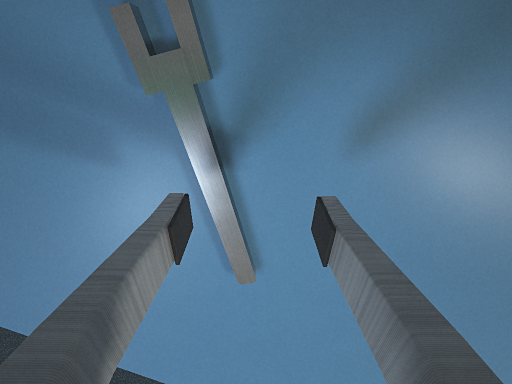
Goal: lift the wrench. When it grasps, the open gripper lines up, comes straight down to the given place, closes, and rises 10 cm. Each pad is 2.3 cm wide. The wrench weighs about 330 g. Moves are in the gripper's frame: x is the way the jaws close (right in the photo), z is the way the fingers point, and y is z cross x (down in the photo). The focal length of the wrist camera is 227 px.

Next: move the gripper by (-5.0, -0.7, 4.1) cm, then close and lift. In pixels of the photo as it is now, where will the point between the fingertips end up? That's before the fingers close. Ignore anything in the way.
(182, 168)

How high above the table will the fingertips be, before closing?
0.3 cm

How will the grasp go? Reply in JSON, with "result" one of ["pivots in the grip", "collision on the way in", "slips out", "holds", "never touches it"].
{"result": "holds"}
